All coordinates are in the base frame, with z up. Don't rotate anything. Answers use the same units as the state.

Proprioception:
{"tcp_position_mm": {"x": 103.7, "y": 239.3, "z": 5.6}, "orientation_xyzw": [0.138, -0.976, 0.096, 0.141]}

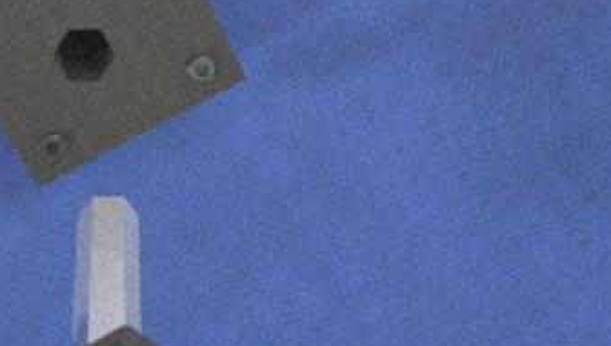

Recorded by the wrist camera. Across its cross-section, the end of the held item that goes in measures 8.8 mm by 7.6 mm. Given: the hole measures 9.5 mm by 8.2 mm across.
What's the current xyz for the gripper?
{"x": 103.7, "y": 239.3, "z": 5.6}
